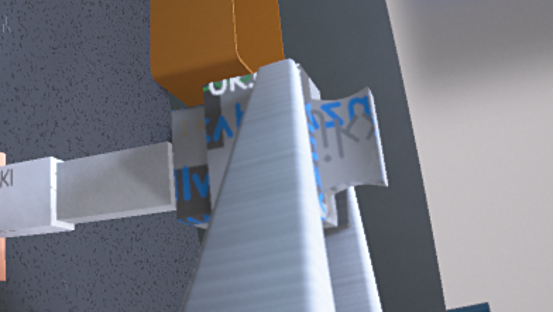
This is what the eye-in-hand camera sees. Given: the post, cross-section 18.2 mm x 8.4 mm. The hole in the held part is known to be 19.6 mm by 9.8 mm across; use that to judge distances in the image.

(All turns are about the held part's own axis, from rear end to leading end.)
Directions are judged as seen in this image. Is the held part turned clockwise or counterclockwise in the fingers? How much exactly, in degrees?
31 degrees counterclockwise
